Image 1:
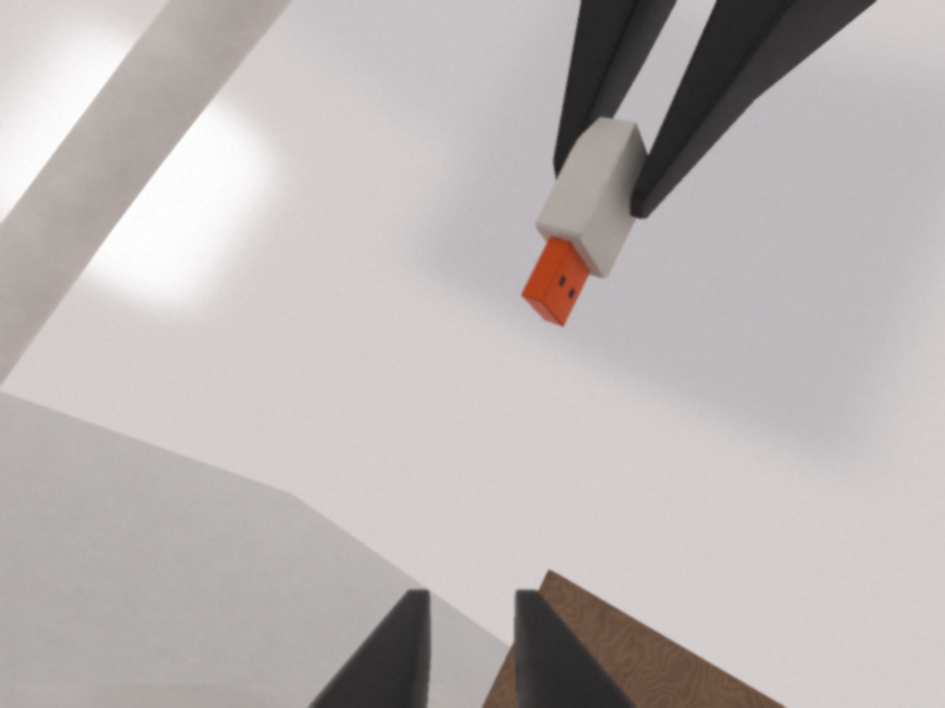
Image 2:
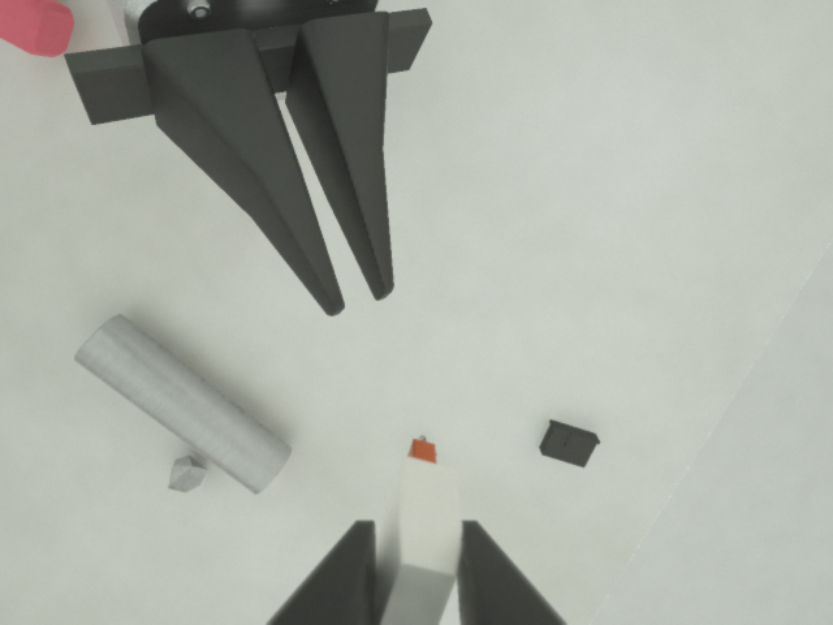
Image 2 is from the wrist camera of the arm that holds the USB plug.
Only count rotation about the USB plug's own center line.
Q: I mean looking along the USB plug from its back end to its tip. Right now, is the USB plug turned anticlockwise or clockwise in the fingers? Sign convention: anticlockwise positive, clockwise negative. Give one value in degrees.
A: -17
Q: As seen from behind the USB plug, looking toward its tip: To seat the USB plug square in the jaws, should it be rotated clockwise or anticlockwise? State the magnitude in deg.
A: 17° anticlockwise
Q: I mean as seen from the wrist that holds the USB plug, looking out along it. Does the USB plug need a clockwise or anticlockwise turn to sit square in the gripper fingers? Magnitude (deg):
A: 17° anticlockwise
